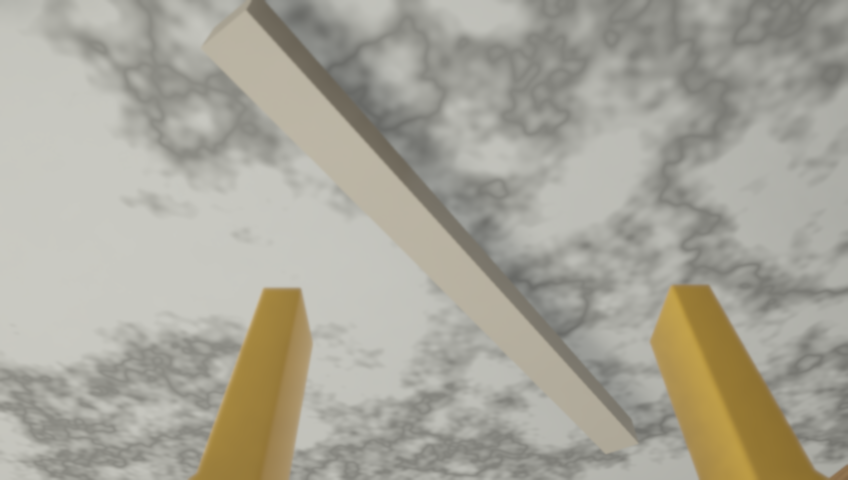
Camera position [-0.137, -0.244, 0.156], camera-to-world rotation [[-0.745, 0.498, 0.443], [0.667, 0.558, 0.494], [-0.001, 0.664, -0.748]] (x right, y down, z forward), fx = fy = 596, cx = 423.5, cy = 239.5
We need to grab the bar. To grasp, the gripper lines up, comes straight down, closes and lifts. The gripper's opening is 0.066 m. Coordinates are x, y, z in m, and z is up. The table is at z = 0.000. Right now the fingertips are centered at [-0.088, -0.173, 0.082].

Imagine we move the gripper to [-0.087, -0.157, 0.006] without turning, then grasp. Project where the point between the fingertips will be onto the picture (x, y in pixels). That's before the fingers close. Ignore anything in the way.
[493, 151]

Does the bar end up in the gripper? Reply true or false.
false

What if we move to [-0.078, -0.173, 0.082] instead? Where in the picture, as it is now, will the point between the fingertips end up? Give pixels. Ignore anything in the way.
[443, 338]

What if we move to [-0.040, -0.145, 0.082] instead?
[398, 458]

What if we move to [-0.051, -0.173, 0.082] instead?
[346, 392]

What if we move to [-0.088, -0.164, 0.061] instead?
[502, 266]
